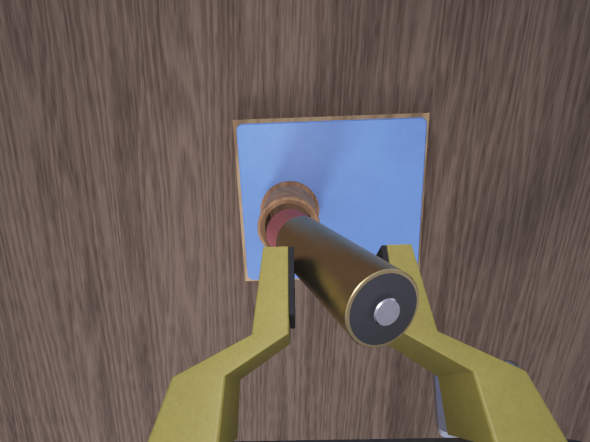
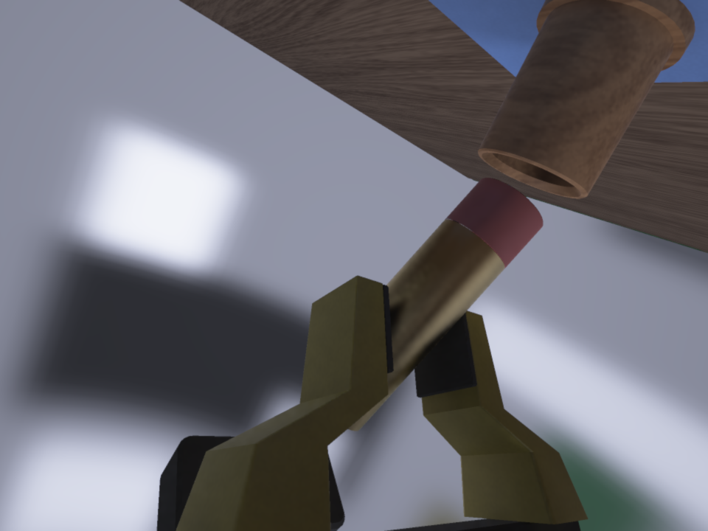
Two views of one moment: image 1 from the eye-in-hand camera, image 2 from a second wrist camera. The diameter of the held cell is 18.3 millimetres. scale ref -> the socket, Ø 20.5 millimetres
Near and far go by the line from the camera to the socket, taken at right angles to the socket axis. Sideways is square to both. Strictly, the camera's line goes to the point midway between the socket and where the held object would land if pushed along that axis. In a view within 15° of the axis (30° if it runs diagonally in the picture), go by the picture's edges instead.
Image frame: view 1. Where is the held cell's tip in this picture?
(288, 231)

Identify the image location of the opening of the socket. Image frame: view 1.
(288, 228)

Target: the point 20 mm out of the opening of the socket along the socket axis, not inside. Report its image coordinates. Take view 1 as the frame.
(287, 243)

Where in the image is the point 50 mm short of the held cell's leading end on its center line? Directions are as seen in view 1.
(349, 281)

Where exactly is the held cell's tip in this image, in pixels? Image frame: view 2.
(510, 202)

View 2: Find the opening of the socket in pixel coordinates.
(529, 175)

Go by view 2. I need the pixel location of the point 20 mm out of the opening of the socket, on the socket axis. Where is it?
(487, 250)

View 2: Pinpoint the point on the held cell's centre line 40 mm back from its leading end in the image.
(400, 326)

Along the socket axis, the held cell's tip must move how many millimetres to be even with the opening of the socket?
7 mm

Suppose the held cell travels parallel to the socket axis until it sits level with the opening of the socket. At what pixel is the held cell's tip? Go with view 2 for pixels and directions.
(526, 174)

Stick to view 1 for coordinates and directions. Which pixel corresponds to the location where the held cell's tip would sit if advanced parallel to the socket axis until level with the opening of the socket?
(288, 226)

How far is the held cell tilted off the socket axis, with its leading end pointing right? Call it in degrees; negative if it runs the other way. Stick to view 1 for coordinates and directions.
-19

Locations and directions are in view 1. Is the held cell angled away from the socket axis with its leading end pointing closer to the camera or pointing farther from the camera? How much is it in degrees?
farther, 2°

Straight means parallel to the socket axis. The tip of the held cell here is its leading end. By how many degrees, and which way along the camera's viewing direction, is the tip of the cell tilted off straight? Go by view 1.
2° away from the camera

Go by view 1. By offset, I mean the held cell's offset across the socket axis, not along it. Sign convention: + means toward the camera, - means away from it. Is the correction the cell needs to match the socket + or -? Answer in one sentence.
The correction is -.

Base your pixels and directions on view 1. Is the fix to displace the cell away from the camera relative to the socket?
Yes
